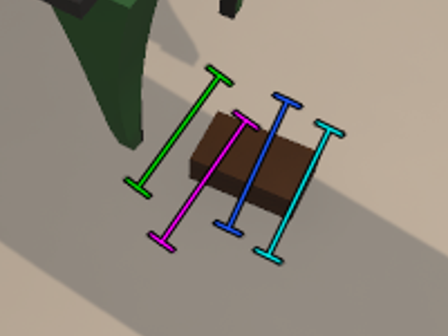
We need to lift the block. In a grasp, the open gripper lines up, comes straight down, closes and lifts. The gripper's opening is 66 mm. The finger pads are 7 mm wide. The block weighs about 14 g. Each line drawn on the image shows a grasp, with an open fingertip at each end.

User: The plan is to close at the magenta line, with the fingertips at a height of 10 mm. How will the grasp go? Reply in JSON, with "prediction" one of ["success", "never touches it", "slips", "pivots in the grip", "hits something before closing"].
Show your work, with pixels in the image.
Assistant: Open fingertips: (161, 242) and (246, 120)
Way in: clear.
The fingers overlap it by 3 mm from their tips.
Width at the pads: 28 mm
Once gripped, the pads press on it about 10° from head-on.
Weight: about 14 g
Center of mass: (254, 165), 13 mm horizontally from the middle of where it's gripped
The pads can hold that.
Answer: {"prediction": "success"}
